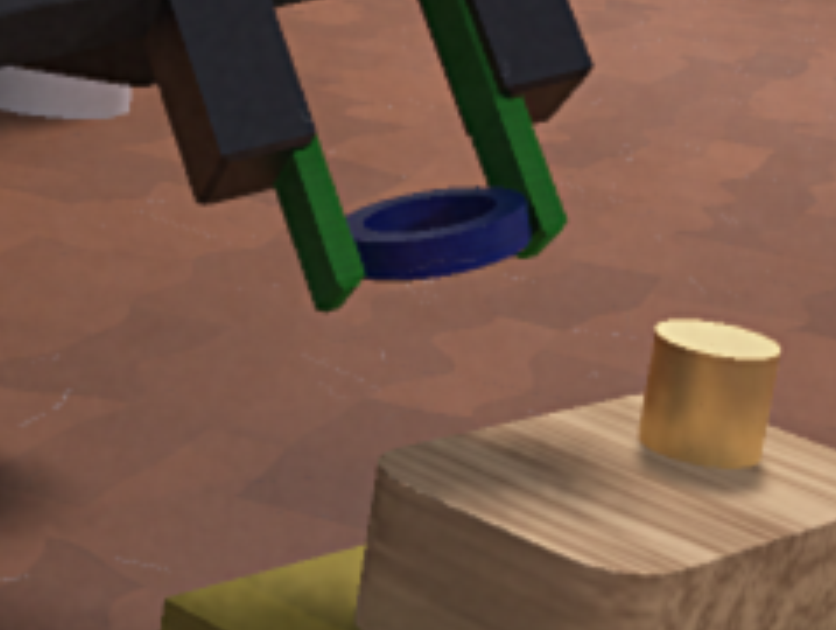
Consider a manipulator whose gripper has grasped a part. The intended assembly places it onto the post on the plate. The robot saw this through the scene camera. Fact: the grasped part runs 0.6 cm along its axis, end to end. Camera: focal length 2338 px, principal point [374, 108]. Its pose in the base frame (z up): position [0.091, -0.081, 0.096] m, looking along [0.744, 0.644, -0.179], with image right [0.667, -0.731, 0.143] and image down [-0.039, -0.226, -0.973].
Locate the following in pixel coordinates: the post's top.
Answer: [718, 339]
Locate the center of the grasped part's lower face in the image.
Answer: [435, 252]
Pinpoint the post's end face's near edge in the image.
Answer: [719, 355]
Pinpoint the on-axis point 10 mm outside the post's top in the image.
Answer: [729, 273]
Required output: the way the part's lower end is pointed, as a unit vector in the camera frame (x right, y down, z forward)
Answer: [0.16, 0.97, 0.20]
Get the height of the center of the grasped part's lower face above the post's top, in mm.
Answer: 8.6
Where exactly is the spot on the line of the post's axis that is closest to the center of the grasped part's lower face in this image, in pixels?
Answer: [728, 283]
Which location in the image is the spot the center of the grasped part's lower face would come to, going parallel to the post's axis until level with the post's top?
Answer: [427, 309]
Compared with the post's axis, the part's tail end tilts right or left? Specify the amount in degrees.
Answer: 17° left
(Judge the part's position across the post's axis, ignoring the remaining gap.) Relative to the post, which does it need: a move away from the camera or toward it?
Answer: away
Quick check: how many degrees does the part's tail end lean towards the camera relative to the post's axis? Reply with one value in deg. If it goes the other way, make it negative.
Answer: 3
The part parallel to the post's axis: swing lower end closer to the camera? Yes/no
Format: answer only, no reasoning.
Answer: yes
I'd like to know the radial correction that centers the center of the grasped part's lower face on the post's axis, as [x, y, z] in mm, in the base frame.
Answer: [34.1, -27.8, 0.0]
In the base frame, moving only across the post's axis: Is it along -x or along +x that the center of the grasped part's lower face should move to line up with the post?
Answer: +x
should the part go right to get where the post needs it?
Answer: yes
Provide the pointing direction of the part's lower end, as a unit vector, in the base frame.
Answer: [0.21, -0.21, -0.95]
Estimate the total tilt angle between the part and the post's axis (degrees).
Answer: 17
